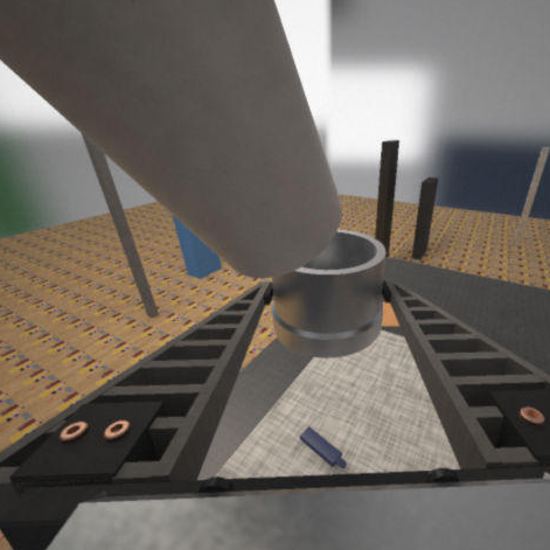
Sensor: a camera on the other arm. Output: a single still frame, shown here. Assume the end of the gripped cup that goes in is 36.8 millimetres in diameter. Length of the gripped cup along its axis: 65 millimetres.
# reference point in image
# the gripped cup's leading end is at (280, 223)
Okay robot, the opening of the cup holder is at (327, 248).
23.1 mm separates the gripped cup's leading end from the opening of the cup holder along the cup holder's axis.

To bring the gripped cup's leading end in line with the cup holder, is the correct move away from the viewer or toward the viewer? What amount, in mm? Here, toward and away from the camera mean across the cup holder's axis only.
away, 36.7 mm
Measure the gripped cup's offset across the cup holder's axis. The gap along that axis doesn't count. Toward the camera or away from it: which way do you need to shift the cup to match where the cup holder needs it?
Away
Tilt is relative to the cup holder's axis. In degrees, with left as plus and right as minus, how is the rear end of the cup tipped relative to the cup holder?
+20°
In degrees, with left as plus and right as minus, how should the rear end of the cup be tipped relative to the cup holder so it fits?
-20°
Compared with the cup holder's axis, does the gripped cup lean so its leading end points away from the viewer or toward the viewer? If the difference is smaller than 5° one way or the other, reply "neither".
away
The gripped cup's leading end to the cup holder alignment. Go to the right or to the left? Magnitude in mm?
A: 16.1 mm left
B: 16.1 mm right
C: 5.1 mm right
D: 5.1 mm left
B
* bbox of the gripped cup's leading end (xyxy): [223, 179, 341, 278]
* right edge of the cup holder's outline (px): (375, 246)
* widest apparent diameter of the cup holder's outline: 98 px
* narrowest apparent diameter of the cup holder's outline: 38 px
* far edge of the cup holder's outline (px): (325, 231)
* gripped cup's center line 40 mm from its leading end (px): (183, 74)
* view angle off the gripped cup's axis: 51°
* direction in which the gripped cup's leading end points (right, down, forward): [0.28, 0.53, 0.80]
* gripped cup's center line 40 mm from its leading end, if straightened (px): (267, 51)
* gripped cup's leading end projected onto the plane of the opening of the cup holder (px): (285, 292)
